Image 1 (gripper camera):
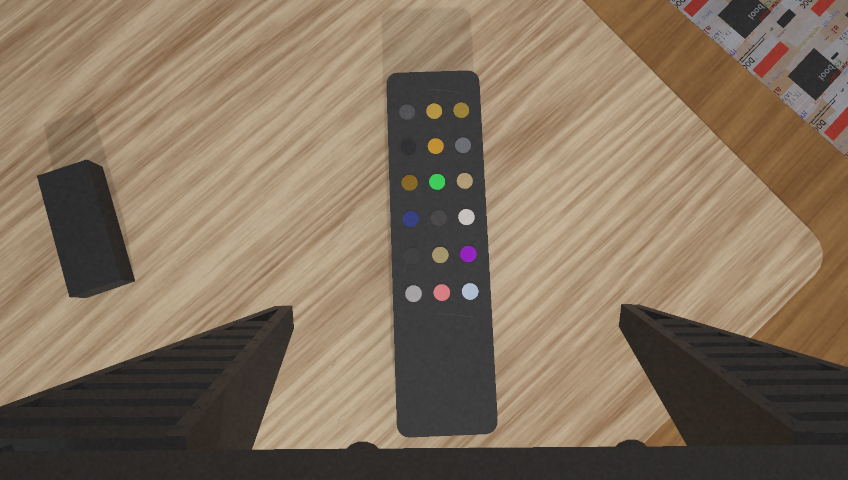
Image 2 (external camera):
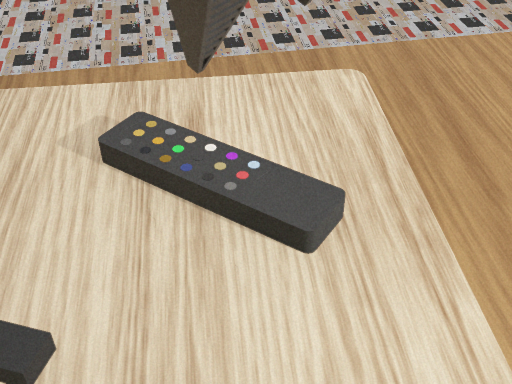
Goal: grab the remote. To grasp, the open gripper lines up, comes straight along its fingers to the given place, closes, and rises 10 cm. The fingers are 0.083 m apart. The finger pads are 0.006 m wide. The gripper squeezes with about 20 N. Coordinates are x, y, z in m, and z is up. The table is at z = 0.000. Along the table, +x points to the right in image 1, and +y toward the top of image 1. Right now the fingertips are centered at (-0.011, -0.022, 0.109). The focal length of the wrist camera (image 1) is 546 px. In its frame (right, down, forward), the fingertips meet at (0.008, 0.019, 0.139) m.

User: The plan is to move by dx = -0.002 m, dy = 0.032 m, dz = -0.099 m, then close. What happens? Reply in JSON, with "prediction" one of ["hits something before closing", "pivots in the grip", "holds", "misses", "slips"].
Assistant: {"prediction": "holds"}

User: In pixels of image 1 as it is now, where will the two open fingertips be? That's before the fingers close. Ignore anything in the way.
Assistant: (342, 241) and (530, 241)

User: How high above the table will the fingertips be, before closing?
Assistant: 0.010 m
